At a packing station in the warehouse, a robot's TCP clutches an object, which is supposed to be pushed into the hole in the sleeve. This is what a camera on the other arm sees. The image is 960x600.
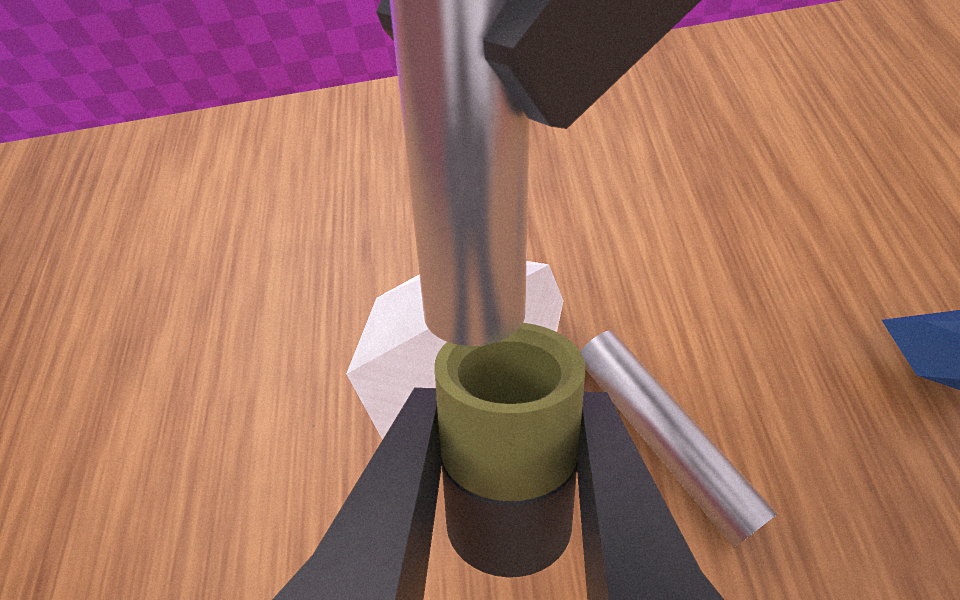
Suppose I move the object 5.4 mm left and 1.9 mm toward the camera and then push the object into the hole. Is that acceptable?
Not yet. That move goes the wrong way. Tilt the object's rear end 6.1° away from the camera, pivoting on its leading end. Move the object 5.4 mm right and 1.9 mm toward the camera. Then slide it straight in.
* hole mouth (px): (509, 362)
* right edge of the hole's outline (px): (561, 361)
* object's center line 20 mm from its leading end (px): (469, 197)
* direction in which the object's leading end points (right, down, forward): [0.03, 0.80, 0.60]
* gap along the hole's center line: 8.4 mm
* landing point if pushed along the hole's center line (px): (476, 355)
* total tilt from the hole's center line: 6.1°
